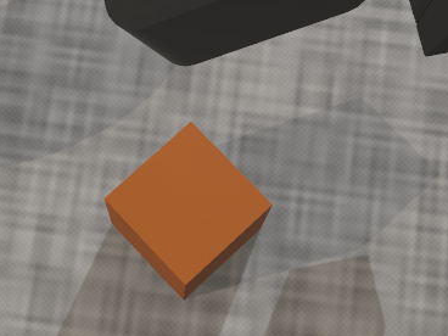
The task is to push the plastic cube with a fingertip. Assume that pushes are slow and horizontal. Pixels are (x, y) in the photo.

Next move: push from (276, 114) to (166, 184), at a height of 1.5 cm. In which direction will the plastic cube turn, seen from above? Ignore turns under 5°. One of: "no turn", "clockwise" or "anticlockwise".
anticlockwise
